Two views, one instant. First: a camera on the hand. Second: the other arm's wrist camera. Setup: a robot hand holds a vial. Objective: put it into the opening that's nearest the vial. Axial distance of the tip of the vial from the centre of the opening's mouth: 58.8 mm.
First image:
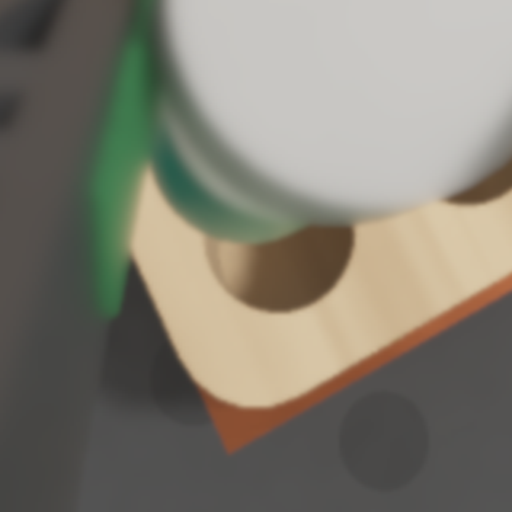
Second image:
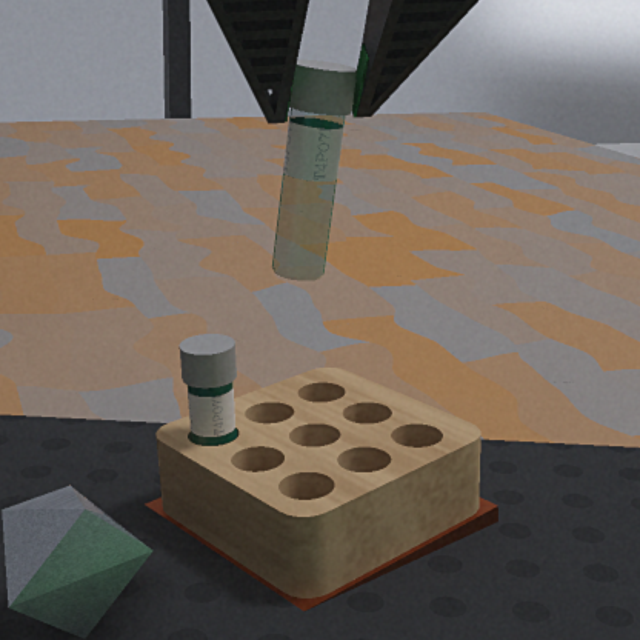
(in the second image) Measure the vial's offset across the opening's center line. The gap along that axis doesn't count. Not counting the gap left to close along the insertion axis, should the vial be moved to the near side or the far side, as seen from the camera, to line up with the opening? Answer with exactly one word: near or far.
near
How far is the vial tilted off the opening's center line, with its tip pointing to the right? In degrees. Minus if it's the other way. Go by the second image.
-9
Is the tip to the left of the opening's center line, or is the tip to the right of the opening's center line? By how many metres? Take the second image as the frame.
left, 0.0003 m
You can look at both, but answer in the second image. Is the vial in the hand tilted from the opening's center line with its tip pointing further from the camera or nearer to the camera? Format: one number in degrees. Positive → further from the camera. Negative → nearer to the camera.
-1
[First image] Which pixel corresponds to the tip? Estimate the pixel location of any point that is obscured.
x=244, y=139
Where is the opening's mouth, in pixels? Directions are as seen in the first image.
x=279, y=231
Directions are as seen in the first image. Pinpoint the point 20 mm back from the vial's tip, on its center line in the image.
x=280, y=99
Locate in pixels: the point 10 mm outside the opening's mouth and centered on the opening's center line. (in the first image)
x=275, y=223
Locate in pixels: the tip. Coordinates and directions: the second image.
x=297, y=273
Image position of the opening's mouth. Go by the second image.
x=306, y=485
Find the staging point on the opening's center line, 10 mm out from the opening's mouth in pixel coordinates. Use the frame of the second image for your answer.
x=305, y=452
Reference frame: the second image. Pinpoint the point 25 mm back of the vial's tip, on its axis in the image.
x=310, y=174
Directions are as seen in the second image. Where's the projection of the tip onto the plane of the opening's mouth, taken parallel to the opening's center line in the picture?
x=305, y=483
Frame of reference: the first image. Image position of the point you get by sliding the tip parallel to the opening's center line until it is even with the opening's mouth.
x=279, y=216
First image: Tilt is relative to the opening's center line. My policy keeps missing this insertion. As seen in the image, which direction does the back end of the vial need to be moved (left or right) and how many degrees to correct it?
Left, 9 degrees
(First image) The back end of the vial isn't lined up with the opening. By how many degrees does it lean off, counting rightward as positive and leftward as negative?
+9°
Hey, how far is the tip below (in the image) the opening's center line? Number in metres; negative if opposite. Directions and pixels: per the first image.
-0.0014
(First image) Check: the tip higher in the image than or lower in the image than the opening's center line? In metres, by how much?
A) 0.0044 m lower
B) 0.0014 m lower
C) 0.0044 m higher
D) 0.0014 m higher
D
